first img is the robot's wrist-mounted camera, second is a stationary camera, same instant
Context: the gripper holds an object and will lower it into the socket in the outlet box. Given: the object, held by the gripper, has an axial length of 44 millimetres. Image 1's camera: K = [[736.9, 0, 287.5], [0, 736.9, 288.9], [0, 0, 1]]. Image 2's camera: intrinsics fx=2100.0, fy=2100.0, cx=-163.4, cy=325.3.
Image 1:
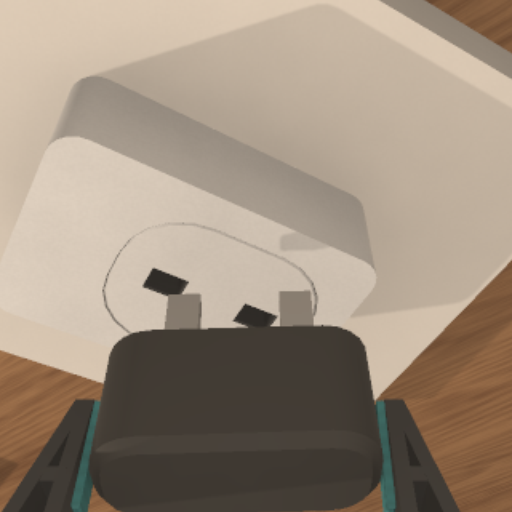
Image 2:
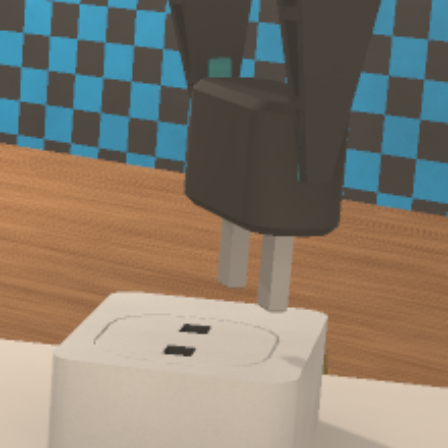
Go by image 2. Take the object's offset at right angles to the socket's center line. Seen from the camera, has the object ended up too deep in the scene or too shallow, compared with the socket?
Too shallow
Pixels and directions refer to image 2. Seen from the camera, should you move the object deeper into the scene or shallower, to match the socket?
Deeper
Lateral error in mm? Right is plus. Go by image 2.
12.4 mm
